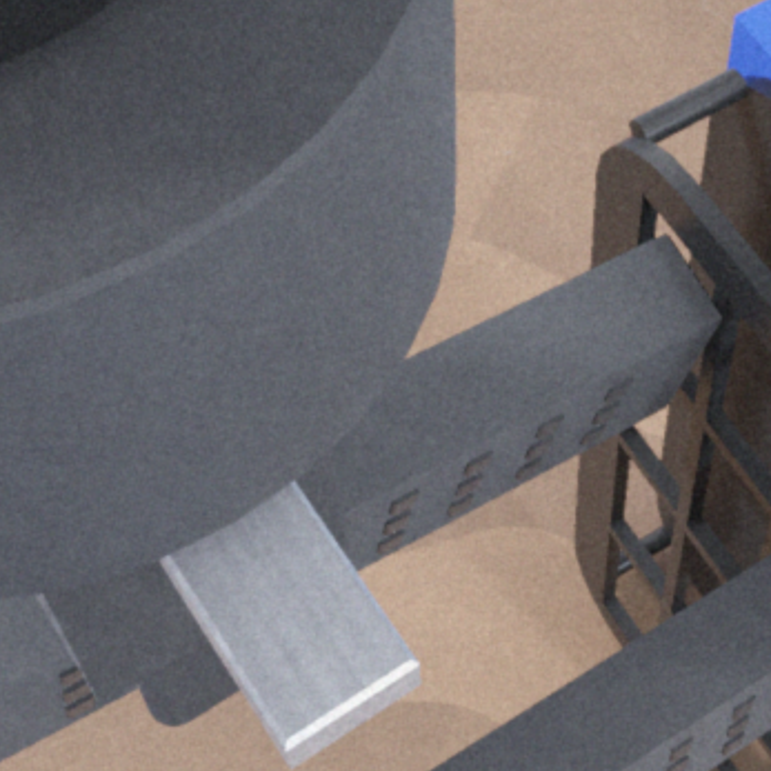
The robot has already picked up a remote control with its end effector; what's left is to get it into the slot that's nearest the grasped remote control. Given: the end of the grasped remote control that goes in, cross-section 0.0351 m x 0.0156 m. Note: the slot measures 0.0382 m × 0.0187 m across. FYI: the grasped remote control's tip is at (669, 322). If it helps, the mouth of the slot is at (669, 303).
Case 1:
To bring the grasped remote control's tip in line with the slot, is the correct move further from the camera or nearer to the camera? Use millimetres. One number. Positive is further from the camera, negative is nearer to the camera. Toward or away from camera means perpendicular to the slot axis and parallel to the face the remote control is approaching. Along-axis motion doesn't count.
1
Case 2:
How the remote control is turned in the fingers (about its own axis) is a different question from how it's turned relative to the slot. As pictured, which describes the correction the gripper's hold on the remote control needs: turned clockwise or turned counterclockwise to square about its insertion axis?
It needs to be turned counterclockwise.
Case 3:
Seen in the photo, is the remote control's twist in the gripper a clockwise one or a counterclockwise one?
It's a clockwise twist.
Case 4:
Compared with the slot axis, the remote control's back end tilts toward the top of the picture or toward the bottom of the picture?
Up
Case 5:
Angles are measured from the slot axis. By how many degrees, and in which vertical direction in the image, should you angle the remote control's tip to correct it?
2° up
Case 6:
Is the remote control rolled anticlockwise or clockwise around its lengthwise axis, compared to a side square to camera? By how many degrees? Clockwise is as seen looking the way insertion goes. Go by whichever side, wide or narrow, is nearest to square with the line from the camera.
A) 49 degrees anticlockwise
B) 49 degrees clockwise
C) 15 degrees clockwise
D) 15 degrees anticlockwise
D
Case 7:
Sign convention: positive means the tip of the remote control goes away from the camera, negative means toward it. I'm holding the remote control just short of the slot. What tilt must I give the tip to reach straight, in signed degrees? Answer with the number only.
-5
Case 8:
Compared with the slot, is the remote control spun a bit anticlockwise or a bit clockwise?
clockwise
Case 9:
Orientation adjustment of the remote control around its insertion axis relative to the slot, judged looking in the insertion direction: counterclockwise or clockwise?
counterclockwise
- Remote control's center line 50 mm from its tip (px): (387, 465)
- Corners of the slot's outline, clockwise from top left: (642, 193), (714, 283), (694, 405), (630, 321)
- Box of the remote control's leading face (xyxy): [621, 236, 722, 401]
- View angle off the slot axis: 70 degrees
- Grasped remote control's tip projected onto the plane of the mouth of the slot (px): (679, 317)
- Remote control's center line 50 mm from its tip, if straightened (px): (388, 481)
